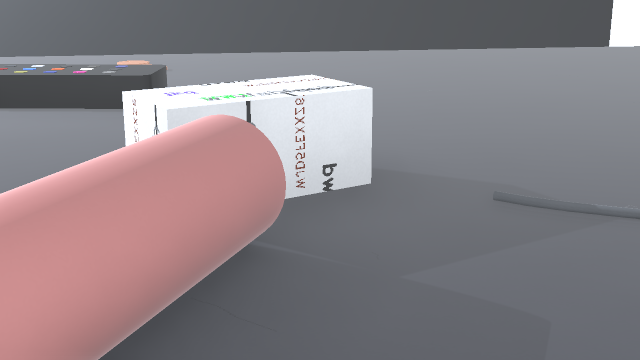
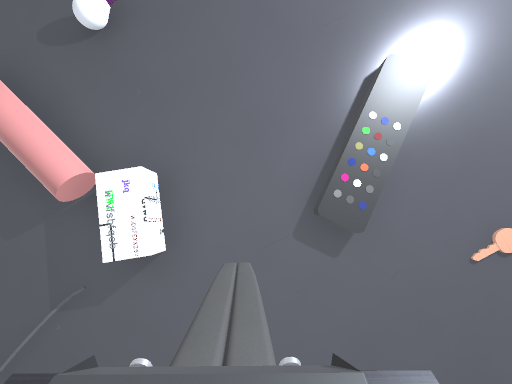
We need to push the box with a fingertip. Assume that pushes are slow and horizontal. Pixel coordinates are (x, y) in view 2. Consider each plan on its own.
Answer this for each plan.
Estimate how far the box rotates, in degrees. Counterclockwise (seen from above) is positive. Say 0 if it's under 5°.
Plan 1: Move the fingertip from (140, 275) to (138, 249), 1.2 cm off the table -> 0
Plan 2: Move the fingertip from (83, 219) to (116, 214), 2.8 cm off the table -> 0
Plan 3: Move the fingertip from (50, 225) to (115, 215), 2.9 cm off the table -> 0
